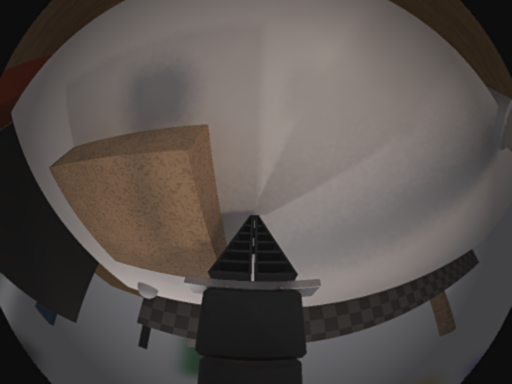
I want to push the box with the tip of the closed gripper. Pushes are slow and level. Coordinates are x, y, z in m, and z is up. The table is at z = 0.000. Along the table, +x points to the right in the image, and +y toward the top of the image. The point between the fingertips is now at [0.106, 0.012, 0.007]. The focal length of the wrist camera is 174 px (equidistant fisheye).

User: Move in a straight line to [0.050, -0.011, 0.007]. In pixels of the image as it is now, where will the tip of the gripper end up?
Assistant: [199, 234]

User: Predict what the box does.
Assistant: It slides, and turns clockwise by about 10° (seen from above).

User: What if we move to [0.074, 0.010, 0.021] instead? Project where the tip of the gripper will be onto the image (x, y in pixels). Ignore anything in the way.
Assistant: [216, 234]

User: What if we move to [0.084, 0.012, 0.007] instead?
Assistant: [230, 220]
